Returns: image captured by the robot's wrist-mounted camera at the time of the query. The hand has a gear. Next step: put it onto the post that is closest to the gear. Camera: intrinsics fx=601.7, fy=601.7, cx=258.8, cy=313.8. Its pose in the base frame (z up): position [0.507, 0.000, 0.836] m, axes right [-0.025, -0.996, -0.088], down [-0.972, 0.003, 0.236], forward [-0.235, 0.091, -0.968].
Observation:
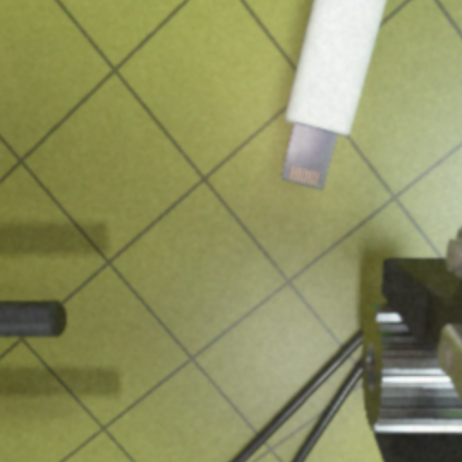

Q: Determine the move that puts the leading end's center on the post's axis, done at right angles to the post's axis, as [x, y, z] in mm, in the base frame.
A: [11.9, 0.0, 0.9]
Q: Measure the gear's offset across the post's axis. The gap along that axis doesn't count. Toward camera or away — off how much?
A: 4.2 mm away from the camera.
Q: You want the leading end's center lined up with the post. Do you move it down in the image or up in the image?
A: up
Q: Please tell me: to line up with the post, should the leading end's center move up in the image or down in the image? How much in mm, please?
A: 11.2 mm up
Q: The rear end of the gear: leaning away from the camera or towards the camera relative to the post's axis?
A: away
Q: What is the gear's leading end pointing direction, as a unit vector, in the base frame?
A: [0.02, 1.00, 0.07]
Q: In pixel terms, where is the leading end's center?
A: (370, 367)
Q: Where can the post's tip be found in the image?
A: (61, 318)
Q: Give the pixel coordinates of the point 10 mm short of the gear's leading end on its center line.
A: (414, 367)
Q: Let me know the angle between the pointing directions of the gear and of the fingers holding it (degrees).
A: 90
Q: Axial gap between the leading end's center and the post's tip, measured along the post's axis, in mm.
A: 72.7 mm
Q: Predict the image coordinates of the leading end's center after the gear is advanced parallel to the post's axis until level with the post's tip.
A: (67, 365)
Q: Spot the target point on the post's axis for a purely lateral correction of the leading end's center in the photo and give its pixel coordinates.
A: (372, 317)
